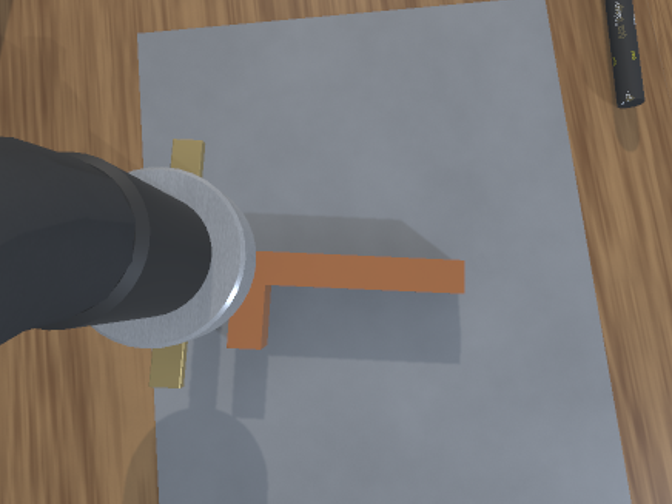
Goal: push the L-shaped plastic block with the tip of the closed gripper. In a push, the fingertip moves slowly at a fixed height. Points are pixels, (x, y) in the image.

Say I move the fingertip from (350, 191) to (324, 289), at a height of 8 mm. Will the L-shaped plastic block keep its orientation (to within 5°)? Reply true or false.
true
